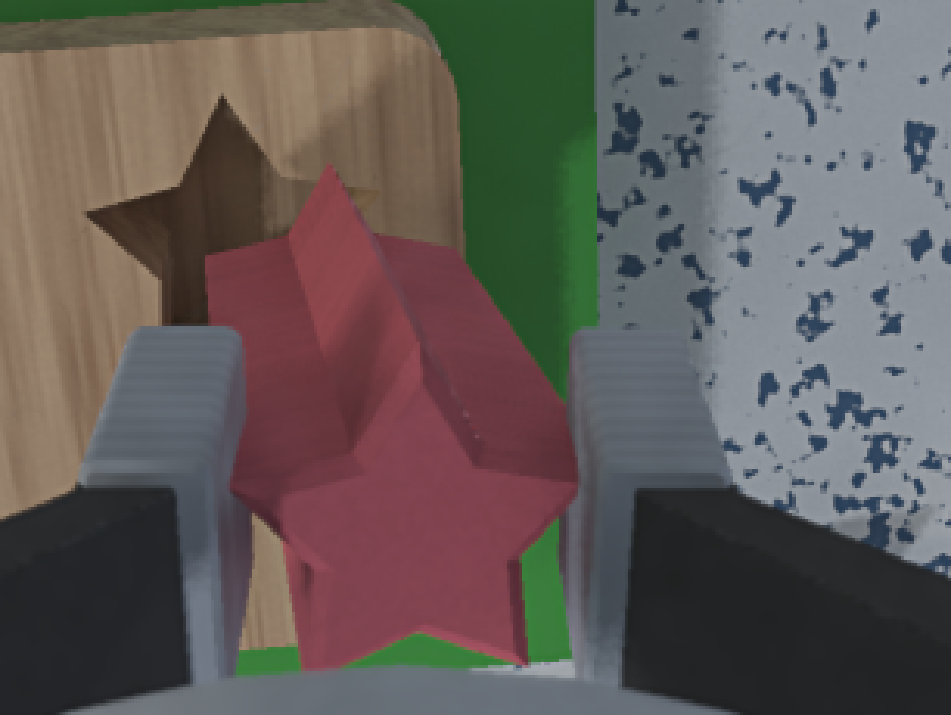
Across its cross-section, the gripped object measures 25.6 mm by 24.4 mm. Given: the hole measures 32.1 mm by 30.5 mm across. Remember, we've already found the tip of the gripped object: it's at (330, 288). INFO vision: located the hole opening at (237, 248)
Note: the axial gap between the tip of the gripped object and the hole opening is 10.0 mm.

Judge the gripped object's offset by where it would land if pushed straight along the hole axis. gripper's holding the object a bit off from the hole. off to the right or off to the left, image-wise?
to the right
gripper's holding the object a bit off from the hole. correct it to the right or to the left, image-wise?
to the left
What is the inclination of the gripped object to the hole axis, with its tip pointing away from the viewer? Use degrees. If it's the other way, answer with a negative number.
3.5
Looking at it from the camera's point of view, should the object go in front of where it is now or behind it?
front
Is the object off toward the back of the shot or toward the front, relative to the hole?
Toward the back
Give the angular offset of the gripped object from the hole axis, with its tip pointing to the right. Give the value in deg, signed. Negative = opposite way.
-4.0
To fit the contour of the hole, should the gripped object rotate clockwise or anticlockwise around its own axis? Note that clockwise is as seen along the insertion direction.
Anticlockwise
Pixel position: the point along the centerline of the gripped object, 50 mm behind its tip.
(393, 463)
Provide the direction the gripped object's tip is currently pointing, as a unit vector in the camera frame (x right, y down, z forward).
[-0.14, -0.34, 0.93]
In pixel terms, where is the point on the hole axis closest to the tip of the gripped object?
(234, 277)
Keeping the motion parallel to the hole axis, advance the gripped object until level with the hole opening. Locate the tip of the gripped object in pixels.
(328, 259)
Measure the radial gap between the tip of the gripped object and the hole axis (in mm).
10 mm
